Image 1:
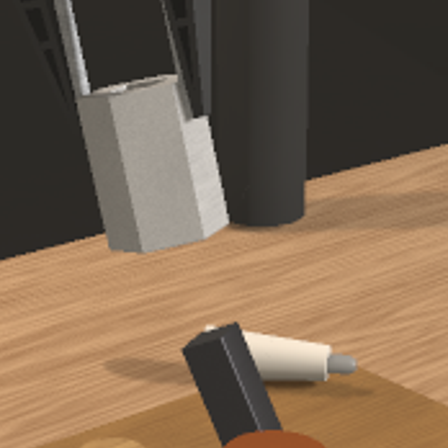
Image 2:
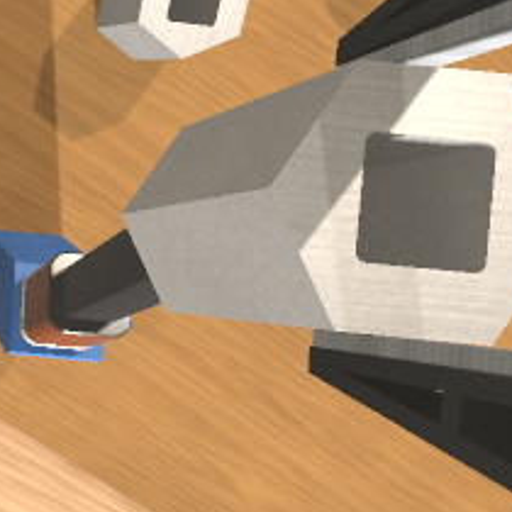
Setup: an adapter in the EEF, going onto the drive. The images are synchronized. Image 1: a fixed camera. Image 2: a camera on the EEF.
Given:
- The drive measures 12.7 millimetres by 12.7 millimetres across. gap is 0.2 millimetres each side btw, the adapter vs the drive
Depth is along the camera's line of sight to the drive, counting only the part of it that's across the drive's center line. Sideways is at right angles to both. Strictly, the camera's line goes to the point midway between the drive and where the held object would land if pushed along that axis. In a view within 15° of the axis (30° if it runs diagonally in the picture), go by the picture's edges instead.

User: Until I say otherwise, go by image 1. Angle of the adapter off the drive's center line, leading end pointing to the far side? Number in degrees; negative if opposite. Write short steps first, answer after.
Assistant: If it were straight, the adapter would be seen about 83° from end-on
It's seen about 79° from end-on
Its tail end leans 83 - 79 = 4° to the near side, so its leading end points to the far side
Answer: 4
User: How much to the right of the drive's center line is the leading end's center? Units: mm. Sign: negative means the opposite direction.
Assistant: 0.4
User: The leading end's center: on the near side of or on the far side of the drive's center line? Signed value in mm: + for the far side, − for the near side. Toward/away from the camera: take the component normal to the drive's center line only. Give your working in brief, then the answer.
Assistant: Image 1: leading end at [169, 237], drive at [209, 335]
Image 2: leading end at [226, 224], drive at [183, 246]
Let g be the gap along the axis, d the offset away from image 1's camera, and s the offset to the right in image 1
s ≈ 0.4 mm
In image 1 it looks 27.2 mm out along the axis: 0.98 g + 0.19 d = 27.2
In image 2 it looks 6.6 mm out along the axis: 0.45 g + 0.89 d - 0.04 s = 6.6
Solving: g = 29.2 mm, d = -7.3 mm
Answer: -7.3
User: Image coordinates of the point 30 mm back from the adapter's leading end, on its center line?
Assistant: [145, 123]
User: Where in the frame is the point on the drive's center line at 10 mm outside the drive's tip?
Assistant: [195, 301]
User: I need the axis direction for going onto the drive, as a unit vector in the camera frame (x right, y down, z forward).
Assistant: [0.37, 0.92, 0.14]
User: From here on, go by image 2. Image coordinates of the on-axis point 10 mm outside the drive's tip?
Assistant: [208, 233]
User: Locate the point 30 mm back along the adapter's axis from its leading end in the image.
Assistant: [361, 209]
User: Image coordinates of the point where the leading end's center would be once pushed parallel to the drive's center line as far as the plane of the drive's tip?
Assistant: [148, 264]
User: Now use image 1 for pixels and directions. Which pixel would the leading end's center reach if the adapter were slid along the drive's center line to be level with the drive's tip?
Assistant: [213, 340]
